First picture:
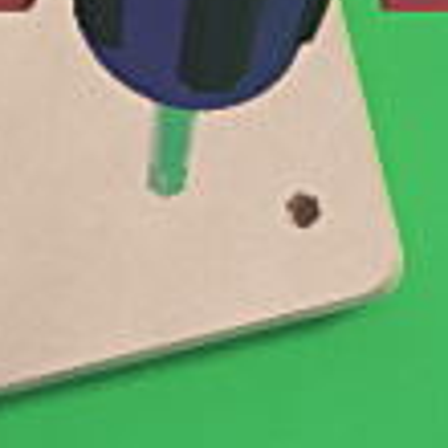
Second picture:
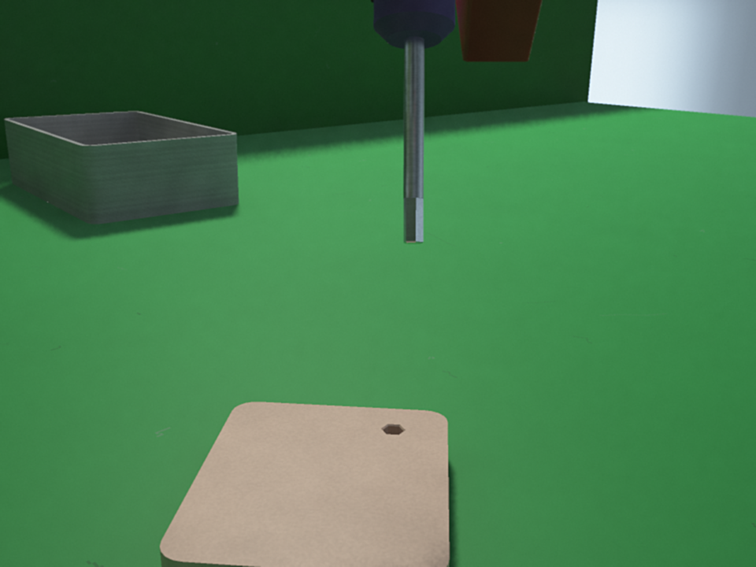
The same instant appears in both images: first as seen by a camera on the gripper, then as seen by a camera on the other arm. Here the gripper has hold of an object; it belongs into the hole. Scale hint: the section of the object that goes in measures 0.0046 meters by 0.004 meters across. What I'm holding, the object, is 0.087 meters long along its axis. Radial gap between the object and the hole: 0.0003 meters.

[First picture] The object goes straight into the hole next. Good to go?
No. Swing the object's tail end 20° left and 7° toward the bottom of the picture, pivoting on its leading end. Twist it 14° counterclockwise, as seen from its tail end. Shift the object 3.8 mm right and 4.7 mm toward the top of the picture. Then slide it straight in.
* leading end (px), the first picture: (165, 180)
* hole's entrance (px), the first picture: (301, 210)
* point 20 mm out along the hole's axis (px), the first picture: (266, 185)
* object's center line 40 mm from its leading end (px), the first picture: (185, 44)
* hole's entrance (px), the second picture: (393, 429)
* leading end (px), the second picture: (413, 243)
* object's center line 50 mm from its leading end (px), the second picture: (414, 24)
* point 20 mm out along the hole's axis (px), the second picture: (395, 355)
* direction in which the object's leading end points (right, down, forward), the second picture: [-0.01, 1.00, -0.05]
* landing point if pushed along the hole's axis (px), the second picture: (406, 439)
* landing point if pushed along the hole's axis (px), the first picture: (275, 243)
